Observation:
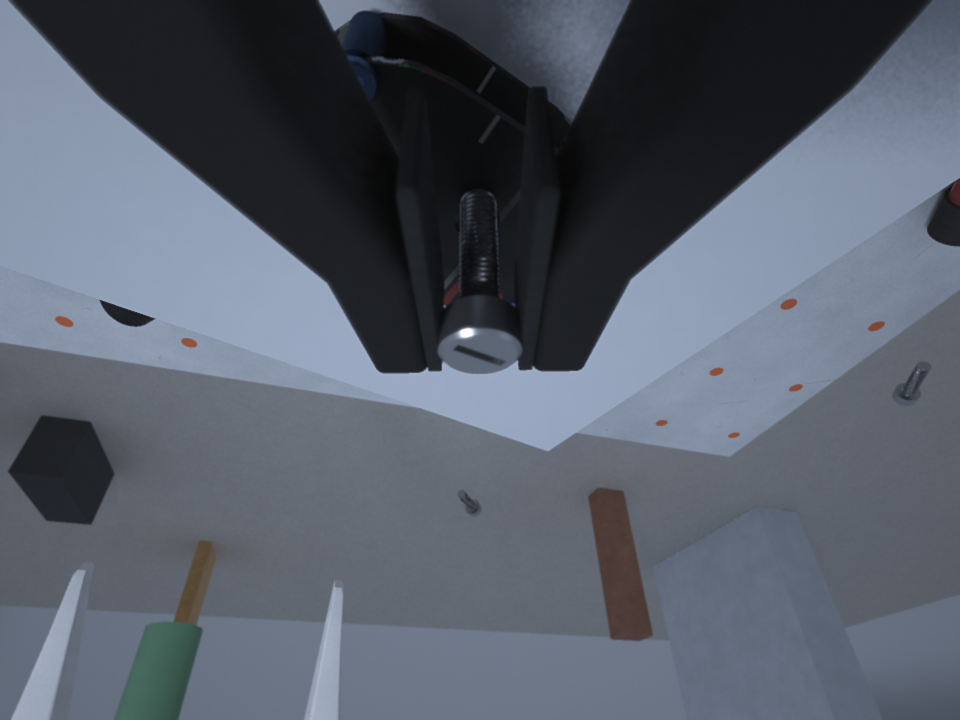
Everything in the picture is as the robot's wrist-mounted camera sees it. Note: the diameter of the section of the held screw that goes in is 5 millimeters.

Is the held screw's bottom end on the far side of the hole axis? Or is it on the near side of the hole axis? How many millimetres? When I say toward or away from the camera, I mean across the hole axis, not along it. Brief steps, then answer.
Tip at (478, 202), hole at (477, 222)
Gap along the axis ≈ 0.5 mm
Pushed straight in, it lands at (478, 200)
Its miss has a component of 22.2 px to the near side
Scale that way ≈ 6.08 px/mm
Offset = 22.2 / 6.08 = 3.7 mm
Final answer: near side, 3.7 mm
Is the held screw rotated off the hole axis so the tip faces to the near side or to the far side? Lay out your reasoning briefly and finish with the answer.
Tip at (478, 202)
20 mm back along its center line: (479, 322)
If it were straight, that would be at (481, 306)
The difference has a component of 17.4 px to the far side
At about 6.08 px/mm, that's 17.4 / 6.08 = 2.9 mm
Its rear end leans asin(2.9 / 20) = 8° that way, so its tip points to the near side
Final answer: near side
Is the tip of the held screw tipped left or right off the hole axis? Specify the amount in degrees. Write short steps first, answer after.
Tip at (478, 202)
20 mm back along its center line: (479, 322)
If it were straight, that would be at (481, 306)
The difference has a component of 2.2 px left
At about 8.72 px/mm, that's 2.2 / 8.72 = 0.3 mm
Its rear end leans asin(0.3 / 20) = 1° that way, so its tip points right
Final answer: right, 1°
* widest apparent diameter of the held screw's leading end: 35 px
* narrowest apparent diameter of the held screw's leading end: 27 px
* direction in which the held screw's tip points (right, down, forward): [-0.01, -0.86, 0.51]
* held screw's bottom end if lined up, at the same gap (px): (477, 224)
